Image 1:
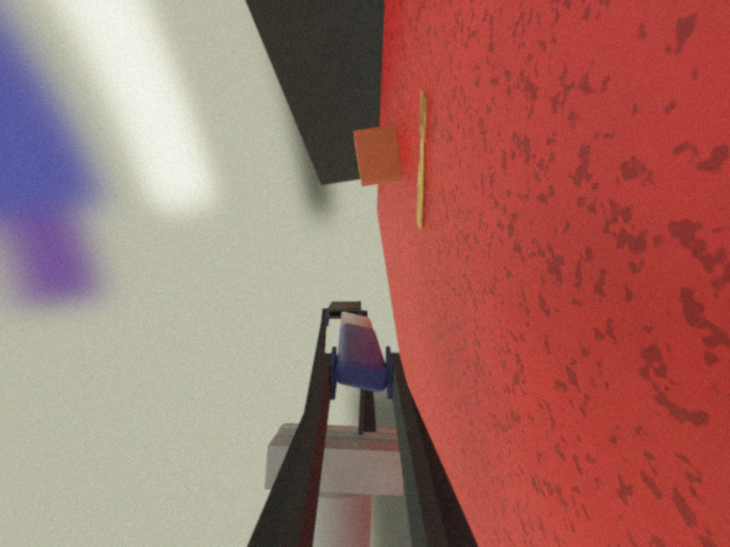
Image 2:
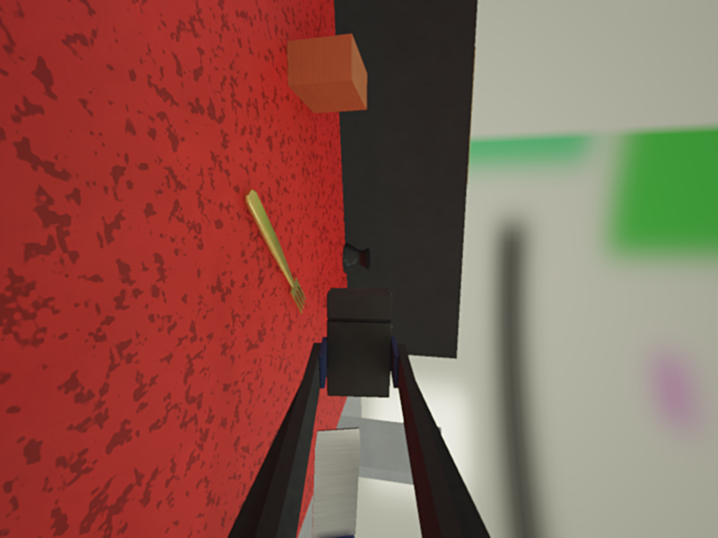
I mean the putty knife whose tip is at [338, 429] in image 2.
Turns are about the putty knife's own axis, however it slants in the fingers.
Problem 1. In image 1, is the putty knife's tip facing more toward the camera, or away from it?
Away
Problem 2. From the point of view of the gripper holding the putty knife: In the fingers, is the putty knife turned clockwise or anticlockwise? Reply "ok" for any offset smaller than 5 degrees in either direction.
Clockwise
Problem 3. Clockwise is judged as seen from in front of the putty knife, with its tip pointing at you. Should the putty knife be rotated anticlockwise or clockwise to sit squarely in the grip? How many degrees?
Clockwise, 14 degrees
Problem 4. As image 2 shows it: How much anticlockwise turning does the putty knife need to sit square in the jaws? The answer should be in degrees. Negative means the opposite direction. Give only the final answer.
-14
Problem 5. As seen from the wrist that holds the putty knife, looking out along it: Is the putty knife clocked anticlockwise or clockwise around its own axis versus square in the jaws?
Clockwise
